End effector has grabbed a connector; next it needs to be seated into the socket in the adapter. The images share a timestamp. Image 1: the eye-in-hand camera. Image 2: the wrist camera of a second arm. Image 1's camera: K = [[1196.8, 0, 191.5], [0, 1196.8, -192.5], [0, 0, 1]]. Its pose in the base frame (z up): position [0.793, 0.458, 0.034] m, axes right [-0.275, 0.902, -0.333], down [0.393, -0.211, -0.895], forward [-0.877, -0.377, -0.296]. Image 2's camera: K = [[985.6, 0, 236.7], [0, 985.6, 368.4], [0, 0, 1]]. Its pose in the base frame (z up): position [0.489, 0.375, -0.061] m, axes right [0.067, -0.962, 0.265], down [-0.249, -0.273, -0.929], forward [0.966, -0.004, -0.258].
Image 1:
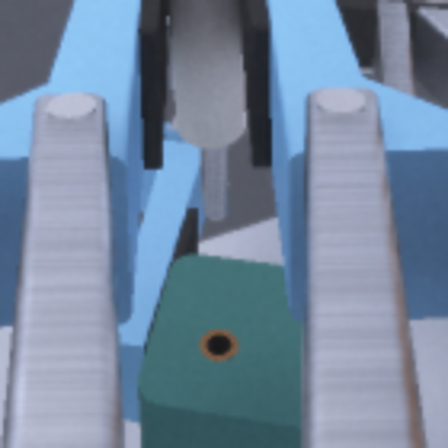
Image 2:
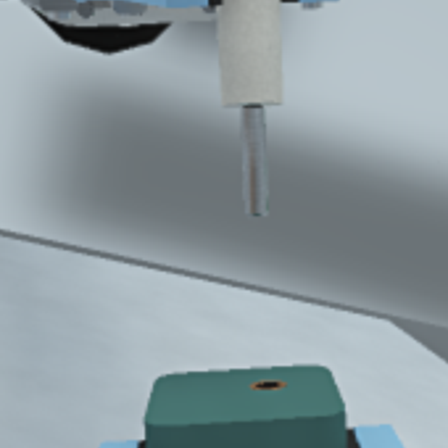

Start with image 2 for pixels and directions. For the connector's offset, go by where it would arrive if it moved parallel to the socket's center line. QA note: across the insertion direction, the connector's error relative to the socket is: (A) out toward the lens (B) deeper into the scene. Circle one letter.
B
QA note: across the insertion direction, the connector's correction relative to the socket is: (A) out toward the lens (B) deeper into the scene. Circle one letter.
A
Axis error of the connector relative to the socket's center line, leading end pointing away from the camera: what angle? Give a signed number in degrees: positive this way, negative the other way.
-4
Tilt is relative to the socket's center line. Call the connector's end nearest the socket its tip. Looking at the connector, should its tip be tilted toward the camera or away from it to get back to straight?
away
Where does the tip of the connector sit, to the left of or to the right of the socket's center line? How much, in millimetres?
left, 0.3 mm
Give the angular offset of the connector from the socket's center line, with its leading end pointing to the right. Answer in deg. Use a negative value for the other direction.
-1
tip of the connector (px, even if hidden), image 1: x=216, y=213
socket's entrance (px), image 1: x=218, y=345
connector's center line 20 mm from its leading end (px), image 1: x=210, y=113
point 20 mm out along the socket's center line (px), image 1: x=217, y=252
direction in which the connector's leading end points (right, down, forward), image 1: [0.05, 0.89, 0.46]
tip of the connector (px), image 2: x=257, y=216
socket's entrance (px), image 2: x=268, y=385
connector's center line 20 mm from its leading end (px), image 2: x=251, y=92
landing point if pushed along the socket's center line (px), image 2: x=266, y=383
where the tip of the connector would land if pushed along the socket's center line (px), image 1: x=219, y=350
